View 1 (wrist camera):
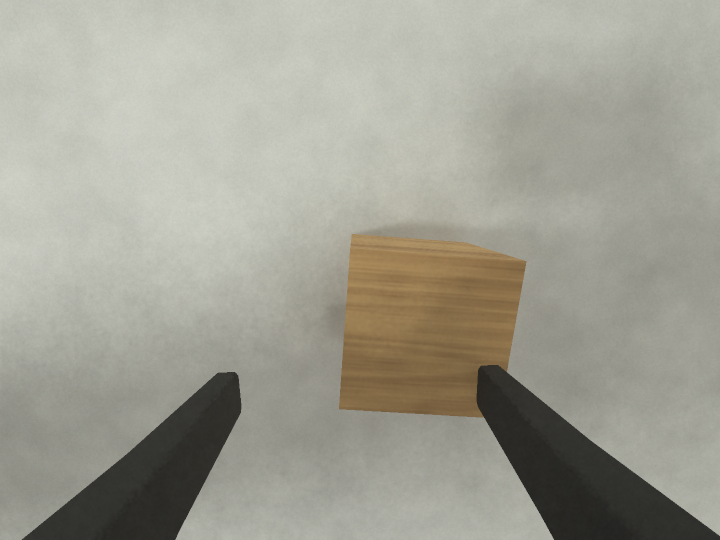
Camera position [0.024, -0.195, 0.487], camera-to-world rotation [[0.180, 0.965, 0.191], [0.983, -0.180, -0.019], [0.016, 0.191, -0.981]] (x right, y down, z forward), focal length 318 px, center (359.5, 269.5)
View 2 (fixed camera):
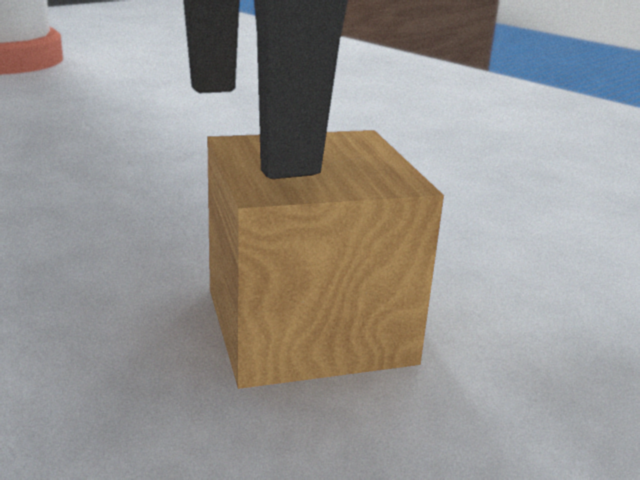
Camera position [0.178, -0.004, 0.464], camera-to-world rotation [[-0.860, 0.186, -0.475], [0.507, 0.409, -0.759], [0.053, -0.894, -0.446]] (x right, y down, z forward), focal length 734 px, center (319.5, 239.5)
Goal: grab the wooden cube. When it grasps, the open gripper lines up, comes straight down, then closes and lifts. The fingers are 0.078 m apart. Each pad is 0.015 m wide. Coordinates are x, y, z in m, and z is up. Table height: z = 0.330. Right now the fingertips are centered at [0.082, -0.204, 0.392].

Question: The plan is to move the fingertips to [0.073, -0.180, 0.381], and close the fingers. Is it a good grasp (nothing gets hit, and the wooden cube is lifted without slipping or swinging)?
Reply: Yes

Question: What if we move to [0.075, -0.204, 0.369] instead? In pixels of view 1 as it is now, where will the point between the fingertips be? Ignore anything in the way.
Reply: [355, 341]

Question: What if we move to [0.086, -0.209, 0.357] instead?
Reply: [349, 355]

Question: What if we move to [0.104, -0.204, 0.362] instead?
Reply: [367, 395]

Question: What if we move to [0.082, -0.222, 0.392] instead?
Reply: [307, 397]
